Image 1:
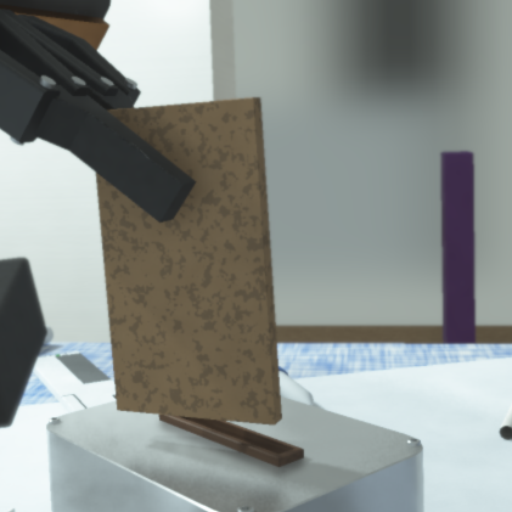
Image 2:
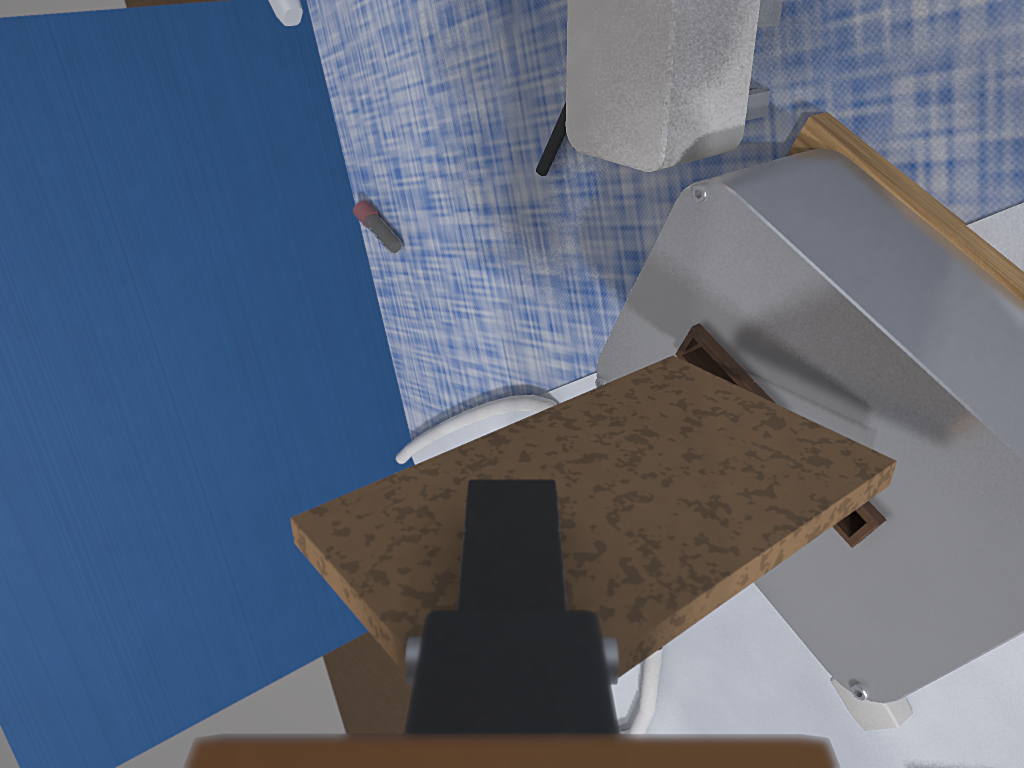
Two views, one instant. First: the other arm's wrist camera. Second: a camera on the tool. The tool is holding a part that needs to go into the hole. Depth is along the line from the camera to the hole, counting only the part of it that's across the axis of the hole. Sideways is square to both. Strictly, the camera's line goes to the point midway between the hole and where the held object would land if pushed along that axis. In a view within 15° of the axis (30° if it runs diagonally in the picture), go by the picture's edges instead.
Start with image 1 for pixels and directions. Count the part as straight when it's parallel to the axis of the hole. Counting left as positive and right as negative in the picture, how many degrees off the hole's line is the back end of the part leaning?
2°

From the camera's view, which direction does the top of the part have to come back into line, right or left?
Right

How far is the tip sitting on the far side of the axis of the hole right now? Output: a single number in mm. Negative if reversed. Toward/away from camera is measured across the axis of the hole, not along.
-7.1

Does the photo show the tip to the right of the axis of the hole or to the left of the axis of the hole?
left

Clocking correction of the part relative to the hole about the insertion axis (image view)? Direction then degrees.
CW 25 deg

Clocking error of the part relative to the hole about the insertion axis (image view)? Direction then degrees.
CCW 25 deg

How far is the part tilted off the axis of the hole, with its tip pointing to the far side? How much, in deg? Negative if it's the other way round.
+1
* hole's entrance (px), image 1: (226, 428)
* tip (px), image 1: (196, 414)
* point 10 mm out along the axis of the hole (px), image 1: (224, 398)
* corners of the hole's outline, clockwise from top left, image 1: (166, 411), (181, 407), (295, 448), (278, 454)
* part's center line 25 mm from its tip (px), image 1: (190, 335)
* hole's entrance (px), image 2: (767, 432)
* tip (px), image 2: (770, 413)
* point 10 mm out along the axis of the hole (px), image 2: (738, 448)
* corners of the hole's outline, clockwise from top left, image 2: (692, 337), (866, 522), (849, 537), (681, 355)
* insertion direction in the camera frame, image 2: [0.80, -0.32, 0.51]
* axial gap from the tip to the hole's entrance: 7.4 mm
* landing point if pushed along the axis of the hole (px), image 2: (792, 401)
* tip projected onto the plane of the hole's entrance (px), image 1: (197, 437)

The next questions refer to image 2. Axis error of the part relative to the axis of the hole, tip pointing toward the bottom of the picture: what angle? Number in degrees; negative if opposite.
0
